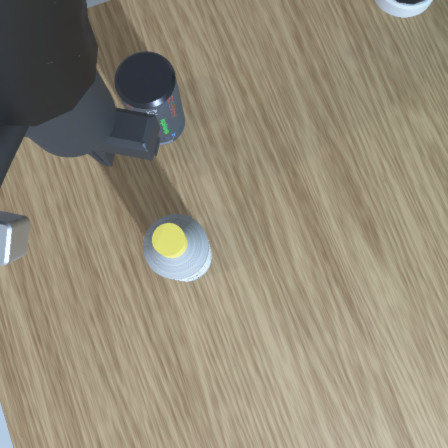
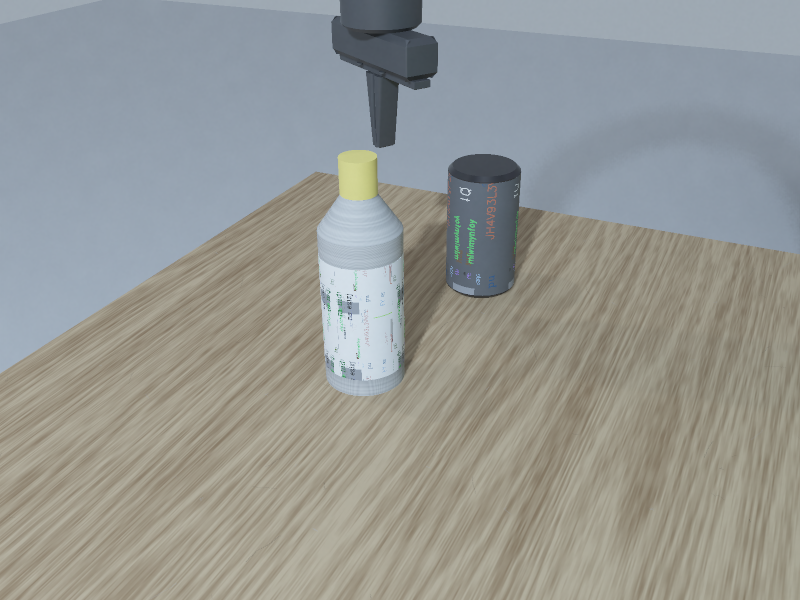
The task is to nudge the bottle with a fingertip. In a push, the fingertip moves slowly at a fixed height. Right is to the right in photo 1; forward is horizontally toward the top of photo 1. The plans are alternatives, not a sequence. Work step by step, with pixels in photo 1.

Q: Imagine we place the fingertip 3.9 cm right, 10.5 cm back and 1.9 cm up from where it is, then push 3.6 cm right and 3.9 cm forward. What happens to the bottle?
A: Center of mass: (181, 251)
Path: (143, 269) to (186, 224)
The push is 17.8 cm up, and the edge of the base is 3.2 cm past the center of mass.
Tipping takes table friction over about 0.2, and most tables have more.
Answer: It starts to tip over.

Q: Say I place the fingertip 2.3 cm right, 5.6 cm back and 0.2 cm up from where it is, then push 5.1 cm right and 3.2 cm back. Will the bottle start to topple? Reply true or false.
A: Center of mass: (181, 251)
Path: (131, 216) to (187, 252)
The push is 16.1 cm up, and the edge of the base is 3.2 cm past the center of mass.
Tipping takes table friction over about 0.2, and most tables have more.
Answer: true

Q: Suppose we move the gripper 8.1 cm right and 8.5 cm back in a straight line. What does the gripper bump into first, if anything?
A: Path of the gripper's tip: (109, 158) to (193, 248)
Height above the table: 15.9 cm to 15.9 cm
After 7.9 cm, a finger hits the bottle at (166, 223).
Answer: The bottle
